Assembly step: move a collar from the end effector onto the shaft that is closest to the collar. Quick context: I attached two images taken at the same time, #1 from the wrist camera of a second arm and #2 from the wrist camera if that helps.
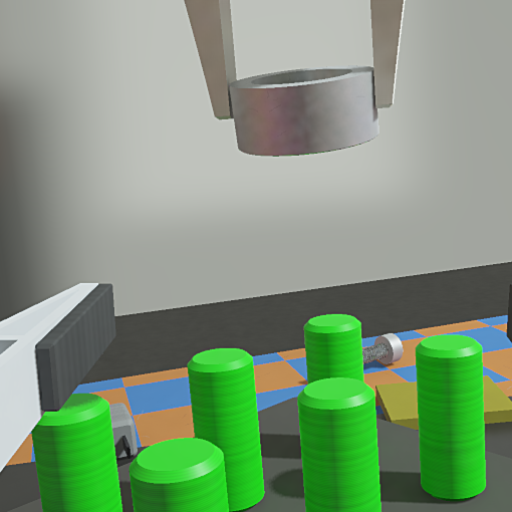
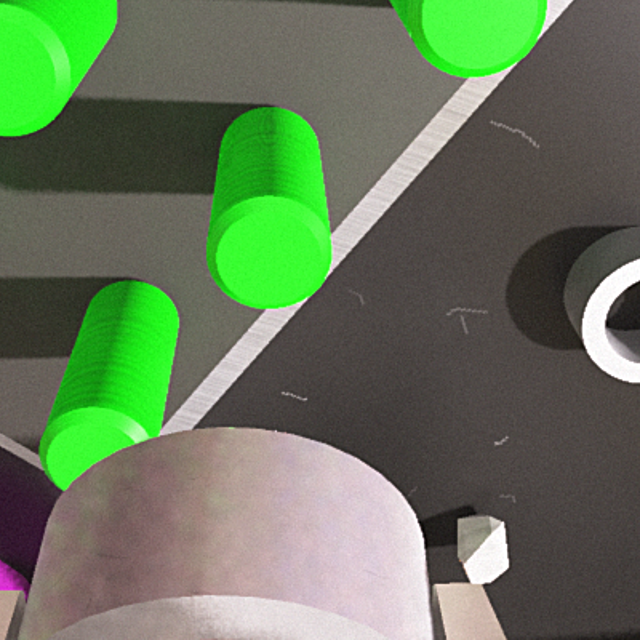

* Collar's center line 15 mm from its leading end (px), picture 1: [302, 83]
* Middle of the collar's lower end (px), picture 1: [308, 139]

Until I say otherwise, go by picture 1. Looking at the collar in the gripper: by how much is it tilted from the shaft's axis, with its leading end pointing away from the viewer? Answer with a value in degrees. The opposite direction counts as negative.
10
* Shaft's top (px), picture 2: [269, 259]
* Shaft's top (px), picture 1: [335, 388]
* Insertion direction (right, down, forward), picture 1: [0.07, 0.98, 0.19]

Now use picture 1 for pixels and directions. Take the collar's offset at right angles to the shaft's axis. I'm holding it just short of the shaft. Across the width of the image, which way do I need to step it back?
To the right.

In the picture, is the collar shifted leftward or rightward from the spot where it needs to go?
It's shifted leftward.
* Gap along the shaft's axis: 70.0 mm

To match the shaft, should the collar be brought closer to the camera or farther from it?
Closer

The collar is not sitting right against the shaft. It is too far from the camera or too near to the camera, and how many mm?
Too far from the camera, by 2.8 mm.

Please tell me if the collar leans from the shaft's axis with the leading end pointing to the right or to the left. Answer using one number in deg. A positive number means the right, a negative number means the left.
2

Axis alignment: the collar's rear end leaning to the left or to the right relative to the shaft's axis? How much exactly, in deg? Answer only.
Left, 2°
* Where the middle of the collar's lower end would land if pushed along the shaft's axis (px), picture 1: [324, 385]
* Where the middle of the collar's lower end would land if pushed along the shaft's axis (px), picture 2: [249, 247]
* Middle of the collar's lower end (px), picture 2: [234, 556]
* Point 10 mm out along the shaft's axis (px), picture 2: [269, 287]
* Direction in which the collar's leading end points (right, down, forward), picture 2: [0.01, -0.53, 0.85]
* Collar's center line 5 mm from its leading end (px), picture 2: [232, 602]

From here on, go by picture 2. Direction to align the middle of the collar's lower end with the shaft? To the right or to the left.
Right
